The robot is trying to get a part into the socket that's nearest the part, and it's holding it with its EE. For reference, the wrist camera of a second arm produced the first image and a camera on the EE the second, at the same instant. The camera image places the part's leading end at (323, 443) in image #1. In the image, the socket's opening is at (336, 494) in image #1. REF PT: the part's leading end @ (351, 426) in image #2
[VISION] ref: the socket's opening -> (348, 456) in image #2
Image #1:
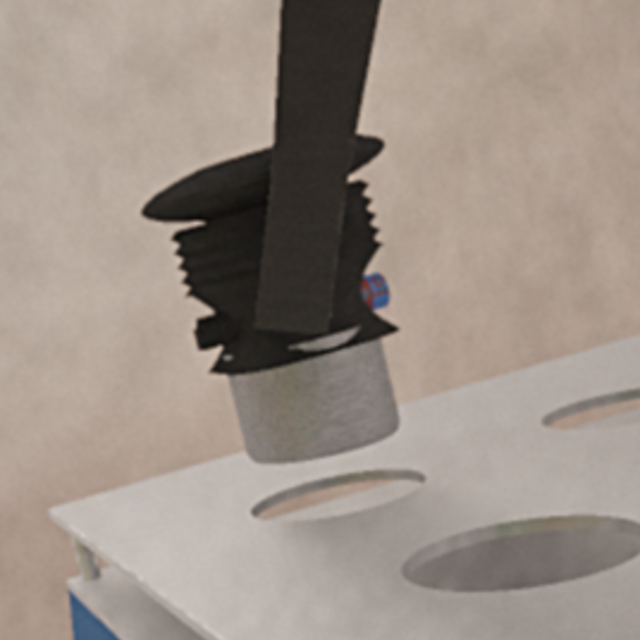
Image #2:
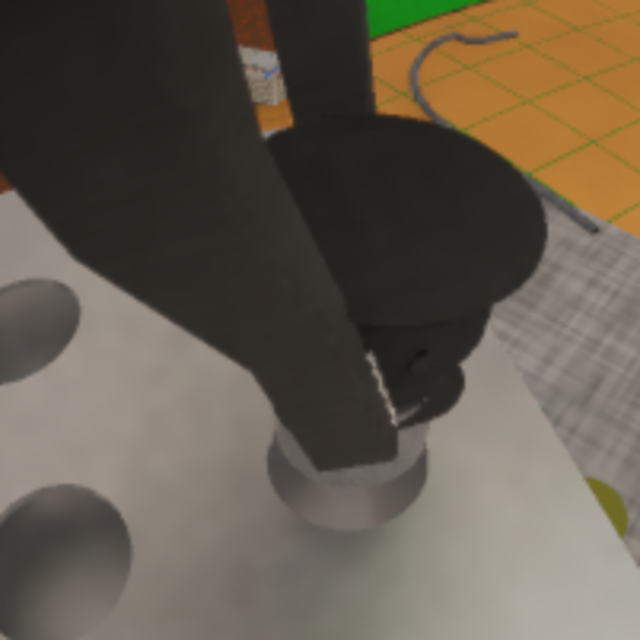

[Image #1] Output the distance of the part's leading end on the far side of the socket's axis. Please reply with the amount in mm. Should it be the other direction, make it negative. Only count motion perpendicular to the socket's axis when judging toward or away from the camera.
0.0
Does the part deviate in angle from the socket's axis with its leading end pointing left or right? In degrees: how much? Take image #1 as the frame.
0 deg
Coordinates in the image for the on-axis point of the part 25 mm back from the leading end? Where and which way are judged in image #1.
(294, 321)
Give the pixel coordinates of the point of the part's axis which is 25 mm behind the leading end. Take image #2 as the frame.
(362, 338)
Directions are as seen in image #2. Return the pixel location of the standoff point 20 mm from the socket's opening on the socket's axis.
(354, 396)
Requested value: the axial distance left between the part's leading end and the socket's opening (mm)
10.6
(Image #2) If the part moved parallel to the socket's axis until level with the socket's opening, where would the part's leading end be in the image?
(348, 456)
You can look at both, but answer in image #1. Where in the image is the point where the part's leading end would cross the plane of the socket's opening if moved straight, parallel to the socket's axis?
(336, 494)
